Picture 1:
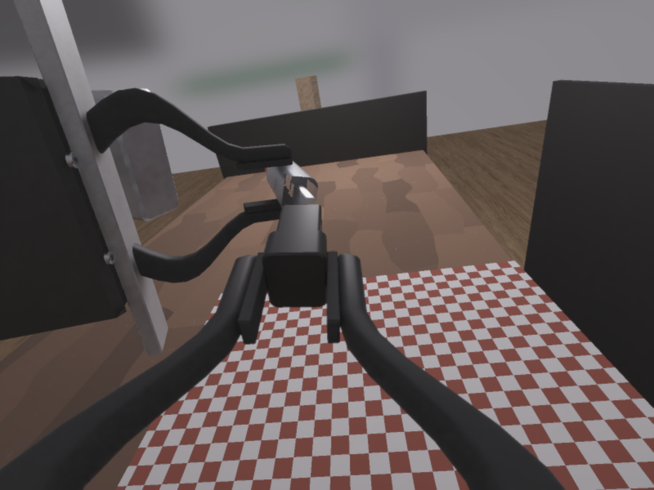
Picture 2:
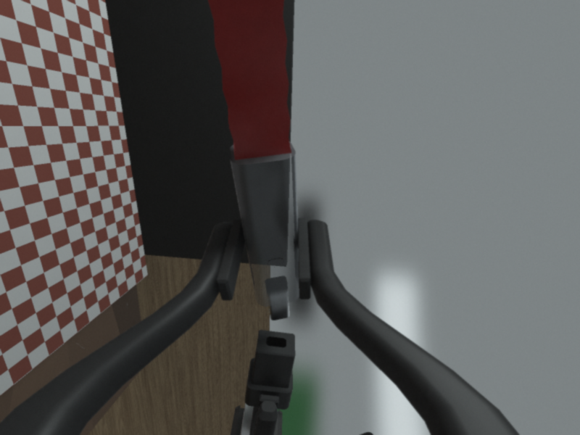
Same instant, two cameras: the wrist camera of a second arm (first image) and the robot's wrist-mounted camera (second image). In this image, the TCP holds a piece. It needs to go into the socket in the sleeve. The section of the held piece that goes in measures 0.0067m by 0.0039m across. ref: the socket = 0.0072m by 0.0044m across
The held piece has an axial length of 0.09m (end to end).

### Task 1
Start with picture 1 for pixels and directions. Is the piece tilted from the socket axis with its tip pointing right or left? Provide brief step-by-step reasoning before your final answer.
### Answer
Tip at [309, 207]
50 mm back along its center line: [283, 175]
If it were straight, that would be at [314, 151]
The difference has a component of 29.3 px left
At about 2.27 px/mm, that's 29.3 / 2.27 = 12.9 mm
Its back end leans asin(12.9 / 50) = 15° that way, so its tip points right
Answer: Right

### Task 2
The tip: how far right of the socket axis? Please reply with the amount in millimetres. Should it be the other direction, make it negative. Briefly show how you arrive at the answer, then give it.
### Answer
Tip at [309, 207], socket at [303, 225]
Gap along the axis ≈ 10.8 mm
Pushed straight in, it lands at [307, 226]
Its miss has a component of 4.3 px right
Scale that way ≈ 3.54 px/mm
Offset = 4.3 / 3.54 = 1.2 mm
Answer: 1.2

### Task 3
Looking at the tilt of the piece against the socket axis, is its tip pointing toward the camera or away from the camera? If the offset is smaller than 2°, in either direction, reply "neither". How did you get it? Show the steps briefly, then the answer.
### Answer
Tip at [309, 207]
50 mm back along its center line: [283, 175]
If it were straight, that would be at [314, 151]
The difference has a component of 24.8 px away from the camera
At about 2.15 px/mm, that's 24.8 / 2.15 = 11.5 mm
Its back end leans asin(11.5 / 50) = 13° that way, so its tip points toward the camera
Answer: Toward

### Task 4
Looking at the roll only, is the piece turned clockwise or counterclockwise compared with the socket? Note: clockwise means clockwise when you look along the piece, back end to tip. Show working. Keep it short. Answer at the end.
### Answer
Across its tip, its midline runs from [307, 217] to [310, 197]
Matched to the socket, that would run from [310, 217] to [308, 197]
So it's rolled about 12° counterclockwise
Answer: Counterclockwise

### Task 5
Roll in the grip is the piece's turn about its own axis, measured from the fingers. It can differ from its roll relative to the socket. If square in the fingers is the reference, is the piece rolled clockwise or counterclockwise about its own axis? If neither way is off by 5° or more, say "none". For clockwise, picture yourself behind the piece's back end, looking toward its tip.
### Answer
Counterclockwise
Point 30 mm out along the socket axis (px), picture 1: [308, 180]
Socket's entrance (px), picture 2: [276, 341]
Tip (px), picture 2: [279, 314]
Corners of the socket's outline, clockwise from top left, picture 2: [266, 336], [286, 338], [286, 348], [265, 345]
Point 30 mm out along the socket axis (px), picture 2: [289, 267]
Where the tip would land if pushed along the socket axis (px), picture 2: [275, 339]
